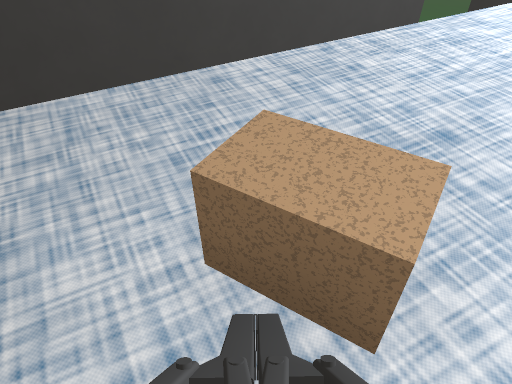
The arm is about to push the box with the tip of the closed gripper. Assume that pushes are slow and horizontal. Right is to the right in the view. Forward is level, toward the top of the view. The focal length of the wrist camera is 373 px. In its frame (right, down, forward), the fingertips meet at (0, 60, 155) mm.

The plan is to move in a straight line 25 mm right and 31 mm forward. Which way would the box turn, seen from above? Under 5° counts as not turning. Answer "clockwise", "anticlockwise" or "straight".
anticlockwise

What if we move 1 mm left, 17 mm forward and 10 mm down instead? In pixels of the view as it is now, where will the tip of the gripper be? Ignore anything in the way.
(254, 312)

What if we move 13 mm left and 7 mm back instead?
(223, 353)

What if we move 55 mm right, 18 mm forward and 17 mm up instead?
(386, 275)

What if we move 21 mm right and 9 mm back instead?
(308, 358)
